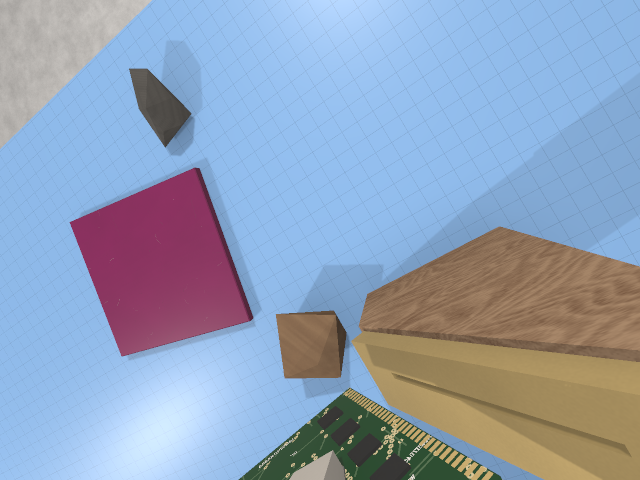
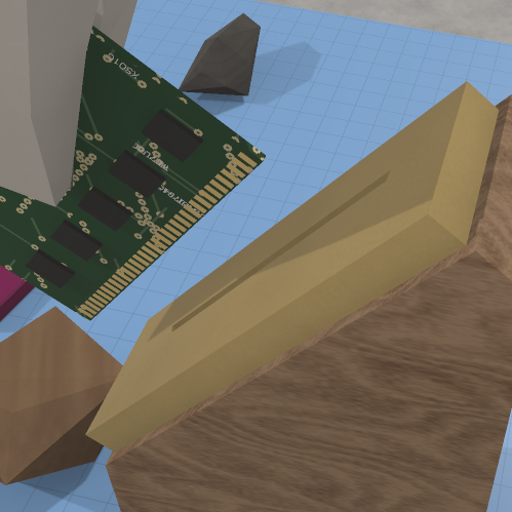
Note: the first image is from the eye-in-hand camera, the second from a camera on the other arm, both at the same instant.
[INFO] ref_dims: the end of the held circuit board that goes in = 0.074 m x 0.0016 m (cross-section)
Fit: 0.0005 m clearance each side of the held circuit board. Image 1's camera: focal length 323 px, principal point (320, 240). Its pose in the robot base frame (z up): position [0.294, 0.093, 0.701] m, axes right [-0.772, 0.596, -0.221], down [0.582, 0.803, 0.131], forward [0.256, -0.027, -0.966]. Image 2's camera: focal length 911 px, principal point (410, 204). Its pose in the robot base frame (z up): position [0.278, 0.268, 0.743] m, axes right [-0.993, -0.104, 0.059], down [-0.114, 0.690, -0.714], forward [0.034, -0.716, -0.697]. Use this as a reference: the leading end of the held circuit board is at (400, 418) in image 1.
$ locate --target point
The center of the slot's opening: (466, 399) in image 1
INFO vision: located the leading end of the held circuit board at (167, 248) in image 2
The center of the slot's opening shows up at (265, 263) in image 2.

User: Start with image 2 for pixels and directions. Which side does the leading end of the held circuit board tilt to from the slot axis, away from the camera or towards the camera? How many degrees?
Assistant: 2 deg towards

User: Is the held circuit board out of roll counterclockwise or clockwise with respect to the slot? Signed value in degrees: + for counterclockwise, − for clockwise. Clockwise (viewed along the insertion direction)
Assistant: 0

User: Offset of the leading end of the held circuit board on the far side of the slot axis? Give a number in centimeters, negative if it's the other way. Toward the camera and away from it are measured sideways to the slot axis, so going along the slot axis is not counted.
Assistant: 1.16

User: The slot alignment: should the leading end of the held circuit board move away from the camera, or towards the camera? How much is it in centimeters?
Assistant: 1.16 cm towards

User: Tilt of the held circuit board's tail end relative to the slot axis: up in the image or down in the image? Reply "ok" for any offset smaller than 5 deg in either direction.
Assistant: ok

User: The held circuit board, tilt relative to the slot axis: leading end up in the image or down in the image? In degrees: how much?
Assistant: 1 deg up
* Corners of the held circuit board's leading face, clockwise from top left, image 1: (351, 388), (494, 471), (498, 478), (353, 391)
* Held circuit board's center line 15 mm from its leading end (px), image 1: (363, 453)
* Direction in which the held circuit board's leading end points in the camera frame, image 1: [0.80, -0.47, 0.37]
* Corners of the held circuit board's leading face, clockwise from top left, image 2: (96, 313), (261, 160), (258, 165), (93, 318)
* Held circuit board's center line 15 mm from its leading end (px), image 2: (103, 205)
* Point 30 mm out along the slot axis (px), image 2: (138, 169)
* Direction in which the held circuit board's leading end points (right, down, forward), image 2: [0.75, 0.58, 0.32]
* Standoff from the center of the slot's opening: 1.47 cm
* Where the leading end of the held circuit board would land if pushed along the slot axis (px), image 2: (225, 290)
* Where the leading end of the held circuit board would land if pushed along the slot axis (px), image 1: (431, 387)

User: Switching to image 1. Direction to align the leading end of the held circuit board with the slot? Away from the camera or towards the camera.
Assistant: Towards

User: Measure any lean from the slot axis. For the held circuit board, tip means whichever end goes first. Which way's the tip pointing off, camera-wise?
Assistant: Toward the camera.

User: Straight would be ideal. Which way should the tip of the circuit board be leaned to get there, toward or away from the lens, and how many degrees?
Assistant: Away from the lens, 2°
